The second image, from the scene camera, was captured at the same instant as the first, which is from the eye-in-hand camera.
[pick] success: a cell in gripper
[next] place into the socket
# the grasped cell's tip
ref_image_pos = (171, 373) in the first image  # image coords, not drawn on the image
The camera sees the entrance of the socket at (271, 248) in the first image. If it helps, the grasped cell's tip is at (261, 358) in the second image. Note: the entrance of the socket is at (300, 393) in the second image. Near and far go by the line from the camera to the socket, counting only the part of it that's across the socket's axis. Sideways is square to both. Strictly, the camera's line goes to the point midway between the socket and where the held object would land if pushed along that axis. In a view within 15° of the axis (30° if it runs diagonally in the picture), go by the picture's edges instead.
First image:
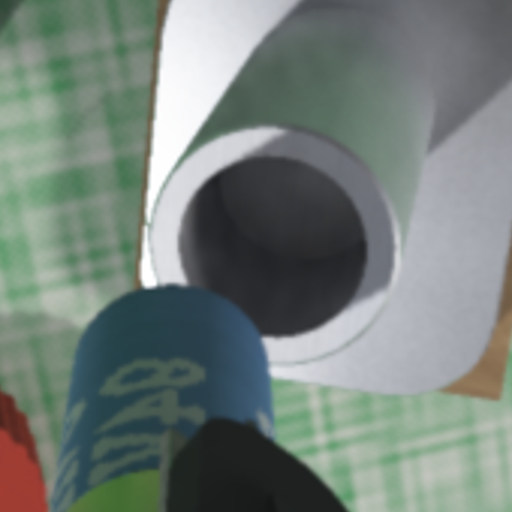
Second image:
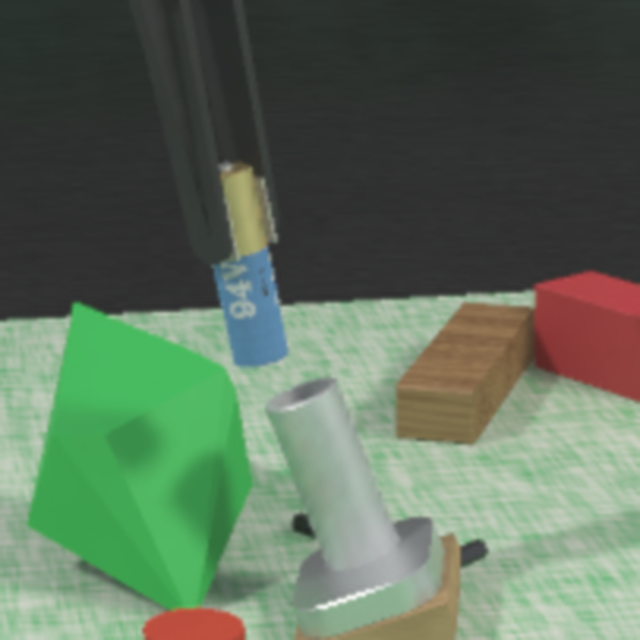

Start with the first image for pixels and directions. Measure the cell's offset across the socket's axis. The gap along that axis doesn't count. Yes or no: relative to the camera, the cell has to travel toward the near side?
Yes
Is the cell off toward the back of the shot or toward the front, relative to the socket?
Toward the back
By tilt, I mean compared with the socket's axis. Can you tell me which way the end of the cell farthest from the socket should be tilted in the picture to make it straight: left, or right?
Left
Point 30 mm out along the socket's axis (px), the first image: (206, 396)
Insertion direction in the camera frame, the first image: [0.17, -0.38, 0.91]
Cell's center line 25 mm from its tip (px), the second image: (242, 265)
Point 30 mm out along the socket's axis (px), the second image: (258, 287)
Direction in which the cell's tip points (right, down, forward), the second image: [0.17, 0.94, 0.28]
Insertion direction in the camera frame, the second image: [0.34, 0.91, 0.24]
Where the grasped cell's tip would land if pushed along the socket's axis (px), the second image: (280, 406)
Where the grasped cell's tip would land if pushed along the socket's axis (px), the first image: (203, 309)
